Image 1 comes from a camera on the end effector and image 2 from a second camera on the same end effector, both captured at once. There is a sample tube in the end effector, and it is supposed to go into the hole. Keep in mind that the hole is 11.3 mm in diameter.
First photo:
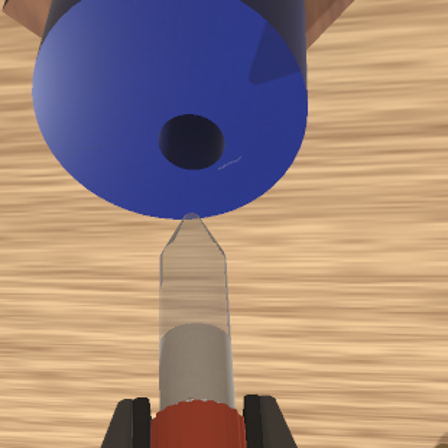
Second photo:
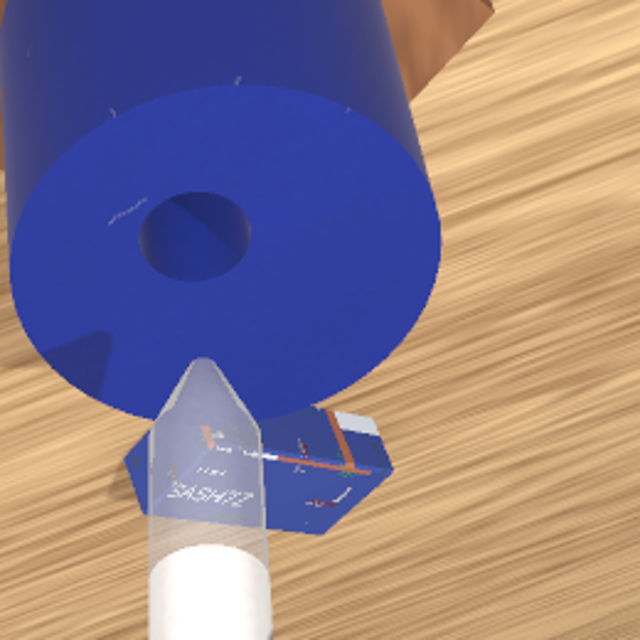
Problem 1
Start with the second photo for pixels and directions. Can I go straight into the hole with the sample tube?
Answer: Not yet. Swing the sample tube's back end 4° right, pivoting on its tip. Move the sample tube 1.0 mm right. Then guide it straight in.
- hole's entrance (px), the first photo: [191, 143]
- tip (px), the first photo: [191, 218]
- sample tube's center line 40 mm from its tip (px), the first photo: [198, 433]
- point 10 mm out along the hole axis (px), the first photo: [187, 182]
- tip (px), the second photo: [202, 367]
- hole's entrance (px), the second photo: [195, 238]
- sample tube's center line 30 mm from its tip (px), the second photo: [210, 627]
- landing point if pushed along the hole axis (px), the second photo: [184, 236]
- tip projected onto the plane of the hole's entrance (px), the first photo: [197, 144]
